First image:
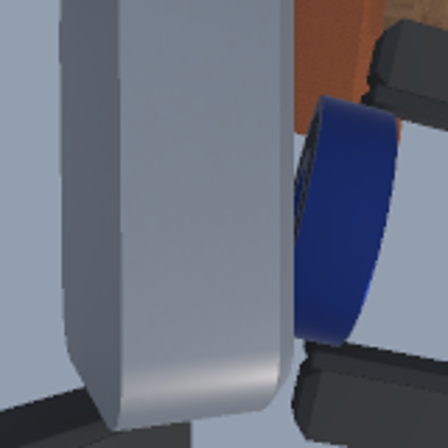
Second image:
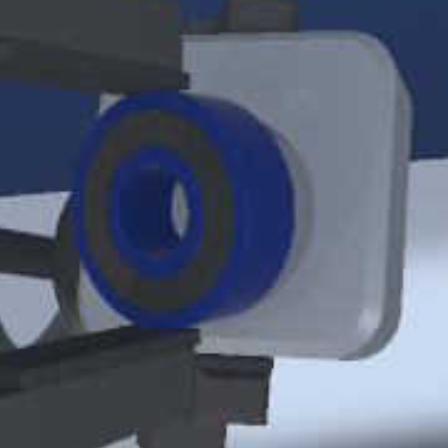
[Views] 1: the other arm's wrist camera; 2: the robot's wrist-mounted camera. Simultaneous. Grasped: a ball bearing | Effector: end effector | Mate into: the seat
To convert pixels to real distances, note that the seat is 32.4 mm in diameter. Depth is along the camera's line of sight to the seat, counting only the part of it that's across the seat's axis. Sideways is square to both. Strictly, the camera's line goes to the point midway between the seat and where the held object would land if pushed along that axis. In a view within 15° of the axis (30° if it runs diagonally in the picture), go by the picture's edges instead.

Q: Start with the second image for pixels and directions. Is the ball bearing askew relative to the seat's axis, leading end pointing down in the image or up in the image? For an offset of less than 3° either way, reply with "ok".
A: Up
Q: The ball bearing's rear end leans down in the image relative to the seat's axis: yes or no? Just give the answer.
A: Yes
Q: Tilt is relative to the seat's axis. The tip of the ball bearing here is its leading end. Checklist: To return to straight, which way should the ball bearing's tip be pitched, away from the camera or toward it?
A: The tip should be pitched 10.5° away from the camera.
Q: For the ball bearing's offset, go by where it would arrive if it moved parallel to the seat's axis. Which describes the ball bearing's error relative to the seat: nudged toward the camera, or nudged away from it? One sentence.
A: It's nudged toward the camera.
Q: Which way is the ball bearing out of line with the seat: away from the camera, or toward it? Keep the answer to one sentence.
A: It is out of line toward the camera.
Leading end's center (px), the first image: (293, 212)
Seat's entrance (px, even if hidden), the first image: (236, 207)
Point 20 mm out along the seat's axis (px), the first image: (381, 204)
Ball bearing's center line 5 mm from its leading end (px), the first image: (330, 220)
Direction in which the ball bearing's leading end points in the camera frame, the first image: [-0.95, -0.23, -0.21]
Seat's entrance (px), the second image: (213, 214)
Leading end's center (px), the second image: (203, 209)
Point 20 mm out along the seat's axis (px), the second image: (148, 183)
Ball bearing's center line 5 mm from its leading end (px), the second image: (177, 210)
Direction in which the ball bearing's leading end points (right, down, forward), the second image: [0.46, -0.07, 0.89]
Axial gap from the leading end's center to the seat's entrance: 8.3 mm
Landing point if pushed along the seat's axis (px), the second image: (226, 220)
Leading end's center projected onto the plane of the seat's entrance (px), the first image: (231, 213)
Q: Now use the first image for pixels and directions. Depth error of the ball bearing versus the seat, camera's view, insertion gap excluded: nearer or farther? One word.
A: farther
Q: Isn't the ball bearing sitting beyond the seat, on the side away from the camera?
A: Yes
